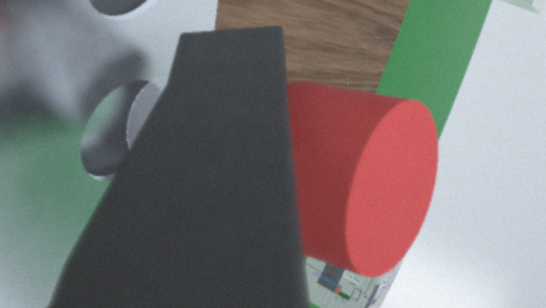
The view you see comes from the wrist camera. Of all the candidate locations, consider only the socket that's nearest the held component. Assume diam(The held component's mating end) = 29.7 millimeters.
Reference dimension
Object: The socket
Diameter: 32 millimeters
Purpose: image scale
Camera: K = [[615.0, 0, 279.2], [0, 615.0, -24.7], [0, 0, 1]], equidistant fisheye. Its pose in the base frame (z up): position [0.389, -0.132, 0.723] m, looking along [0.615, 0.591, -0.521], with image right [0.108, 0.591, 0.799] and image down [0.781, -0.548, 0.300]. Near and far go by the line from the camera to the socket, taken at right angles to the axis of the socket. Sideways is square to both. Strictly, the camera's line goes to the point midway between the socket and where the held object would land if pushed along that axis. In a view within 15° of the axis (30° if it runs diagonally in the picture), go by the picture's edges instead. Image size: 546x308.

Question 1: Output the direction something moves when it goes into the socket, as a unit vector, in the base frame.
[0.00, 0.00, -1.00]
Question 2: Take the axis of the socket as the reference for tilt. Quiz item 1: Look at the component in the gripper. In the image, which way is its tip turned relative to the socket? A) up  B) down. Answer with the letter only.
B
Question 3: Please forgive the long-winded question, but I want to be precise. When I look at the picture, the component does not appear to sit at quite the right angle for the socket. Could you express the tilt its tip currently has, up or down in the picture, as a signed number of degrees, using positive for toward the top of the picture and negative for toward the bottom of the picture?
-9°
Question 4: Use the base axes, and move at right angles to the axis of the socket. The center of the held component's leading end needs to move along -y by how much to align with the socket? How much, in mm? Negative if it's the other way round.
+8
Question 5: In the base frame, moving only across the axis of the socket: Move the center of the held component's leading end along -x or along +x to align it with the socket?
+x
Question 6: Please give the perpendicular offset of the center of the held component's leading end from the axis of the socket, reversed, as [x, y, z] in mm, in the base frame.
[3.2, -7.7, 0.0]
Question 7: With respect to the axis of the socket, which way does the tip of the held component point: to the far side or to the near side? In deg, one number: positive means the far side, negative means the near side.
+14
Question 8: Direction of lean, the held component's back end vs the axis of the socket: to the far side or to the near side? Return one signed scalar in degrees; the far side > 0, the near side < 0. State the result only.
-14
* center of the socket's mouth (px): (125, 131)
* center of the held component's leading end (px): (168, 124)
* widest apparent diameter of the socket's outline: 112 px
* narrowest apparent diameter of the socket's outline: 69 px
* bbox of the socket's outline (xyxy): [81, 80, 165, 180]
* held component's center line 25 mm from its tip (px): (234, 145)
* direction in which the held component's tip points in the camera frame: [-0.77, -0.04, 0.64]
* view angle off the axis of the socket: 52°
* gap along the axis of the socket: 11 mm
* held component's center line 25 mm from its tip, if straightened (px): (239, 166)
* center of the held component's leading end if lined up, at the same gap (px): (152, 150)
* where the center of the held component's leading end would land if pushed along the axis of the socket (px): (141, 107)
